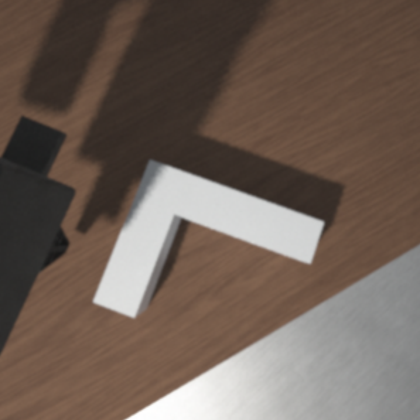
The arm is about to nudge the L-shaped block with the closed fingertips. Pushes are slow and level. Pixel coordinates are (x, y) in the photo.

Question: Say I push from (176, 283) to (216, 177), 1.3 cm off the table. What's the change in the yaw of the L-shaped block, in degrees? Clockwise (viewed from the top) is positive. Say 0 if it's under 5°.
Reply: 0
